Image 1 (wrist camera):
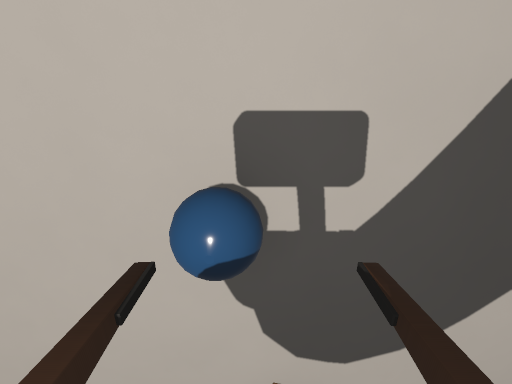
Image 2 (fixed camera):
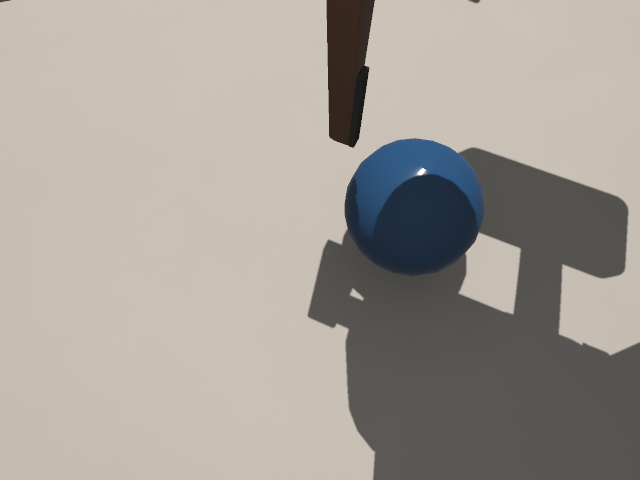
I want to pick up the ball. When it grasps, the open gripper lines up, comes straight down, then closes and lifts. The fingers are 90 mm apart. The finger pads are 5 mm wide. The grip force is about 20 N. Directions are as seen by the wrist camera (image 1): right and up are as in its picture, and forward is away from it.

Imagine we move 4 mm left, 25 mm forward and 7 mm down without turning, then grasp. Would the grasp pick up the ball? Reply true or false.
false

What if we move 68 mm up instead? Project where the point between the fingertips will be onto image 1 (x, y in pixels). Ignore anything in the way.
(256, 113)

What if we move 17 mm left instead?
(218, 265)

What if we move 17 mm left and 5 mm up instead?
(217, 254)

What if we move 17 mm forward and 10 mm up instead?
(256, 236)
